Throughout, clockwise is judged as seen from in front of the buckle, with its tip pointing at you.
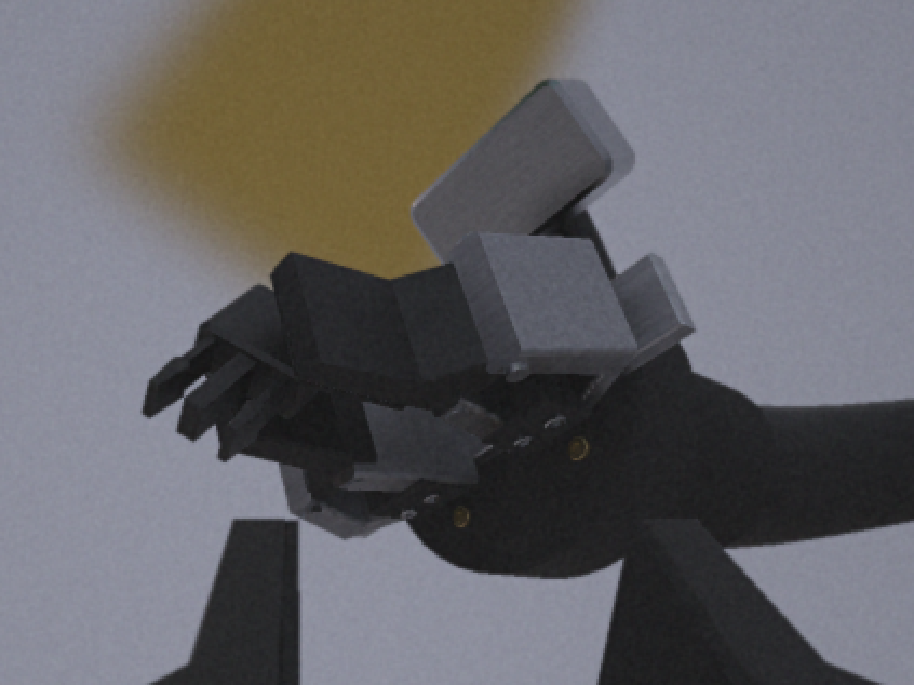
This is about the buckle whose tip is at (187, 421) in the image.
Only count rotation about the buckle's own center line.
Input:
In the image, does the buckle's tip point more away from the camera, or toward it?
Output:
toward
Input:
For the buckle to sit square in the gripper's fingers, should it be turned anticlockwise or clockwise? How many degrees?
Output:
24° clockwise
